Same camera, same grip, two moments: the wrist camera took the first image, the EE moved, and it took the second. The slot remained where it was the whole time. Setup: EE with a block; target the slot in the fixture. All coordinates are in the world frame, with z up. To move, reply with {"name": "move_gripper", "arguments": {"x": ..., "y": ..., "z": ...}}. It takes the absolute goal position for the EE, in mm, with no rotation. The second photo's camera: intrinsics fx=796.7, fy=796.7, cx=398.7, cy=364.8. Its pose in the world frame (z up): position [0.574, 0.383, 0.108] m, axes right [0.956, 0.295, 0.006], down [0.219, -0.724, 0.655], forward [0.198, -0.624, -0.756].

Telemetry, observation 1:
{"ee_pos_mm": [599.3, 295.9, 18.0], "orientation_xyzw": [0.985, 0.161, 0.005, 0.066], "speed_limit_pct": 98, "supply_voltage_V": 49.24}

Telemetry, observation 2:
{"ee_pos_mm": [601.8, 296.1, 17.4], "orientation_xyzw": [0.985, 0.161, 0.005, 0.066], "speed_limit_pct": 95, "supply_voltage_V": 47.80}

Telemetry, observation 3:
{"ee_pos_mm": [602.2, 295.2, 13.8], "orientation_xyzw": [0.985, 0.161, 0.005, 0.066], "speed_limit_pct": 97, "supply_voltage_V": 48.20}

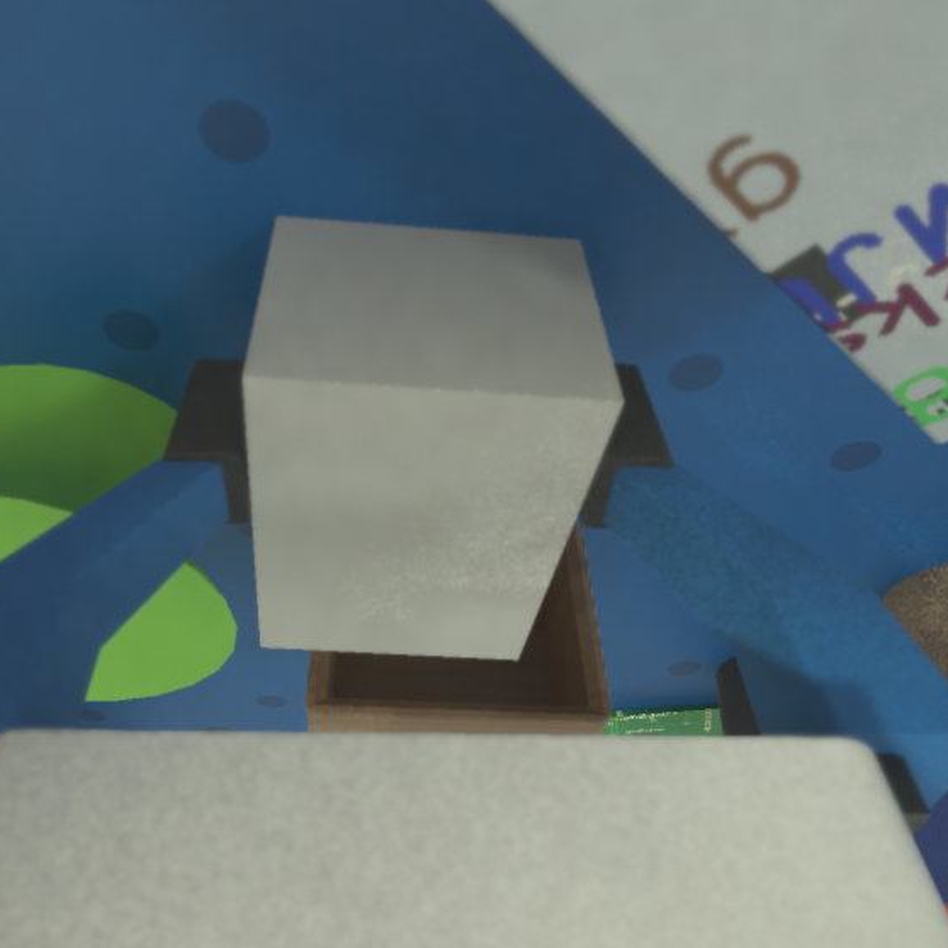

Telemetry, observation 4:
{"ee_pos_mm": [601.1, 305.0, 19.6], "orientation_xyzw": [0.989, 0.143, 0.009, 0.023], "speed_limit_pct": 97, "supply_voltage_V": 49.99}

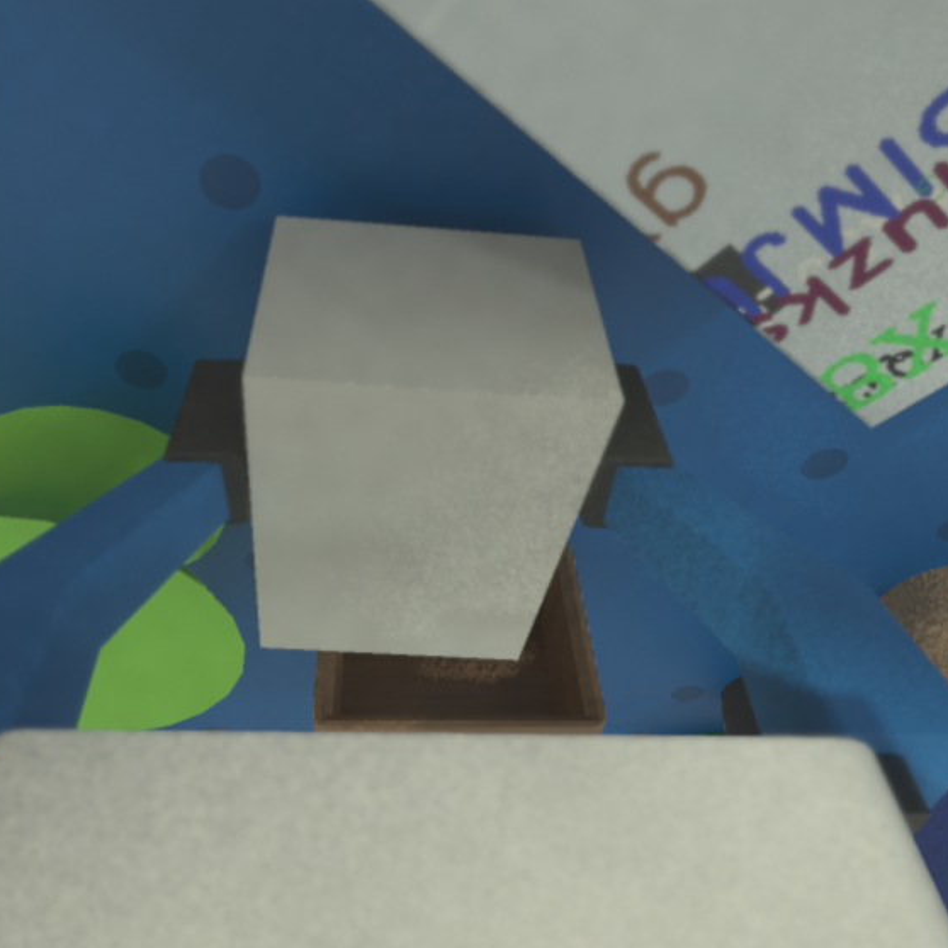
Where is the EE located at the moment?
[601.1, 305.0, 19.6]
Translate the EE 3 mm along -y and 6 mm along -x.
{"name": "move_gripper", "arguments": {"x": 595.1, "y": 302.0, "z": 19.6}}
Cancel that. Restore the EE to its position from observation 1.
{"name": "move_gripper", "arguments": {"x": 599.3, "y": 295.9, "z": 18.0}}
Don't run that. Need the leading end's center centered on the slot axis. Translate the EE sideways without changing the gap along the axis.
{"name": "move_gripper", "arguments": {"x": 613.2, "y": 308.6, "z": 20.2}}
